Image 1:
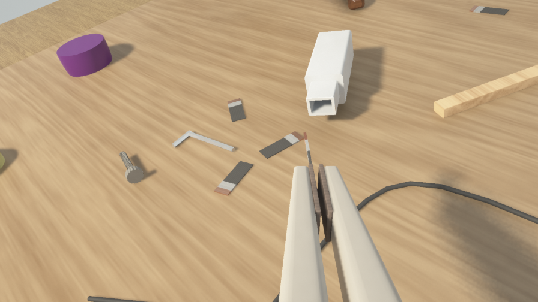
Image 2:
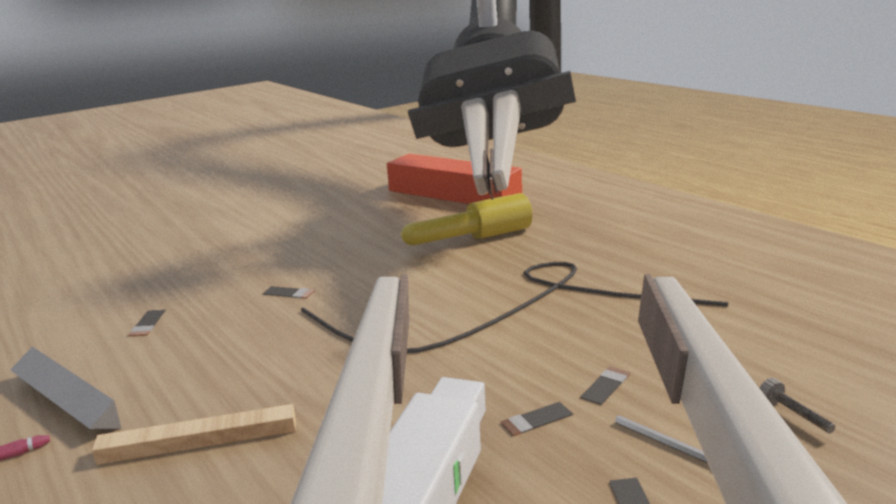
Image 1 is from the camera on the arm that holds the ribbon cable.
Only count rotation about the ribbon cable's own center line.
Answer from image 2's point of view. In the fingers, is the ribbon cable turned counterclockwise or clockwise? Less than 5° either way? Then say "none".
clockwise

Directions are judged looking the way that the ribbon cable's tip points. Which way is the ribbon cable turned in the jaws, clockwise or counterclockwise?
counterclockwise
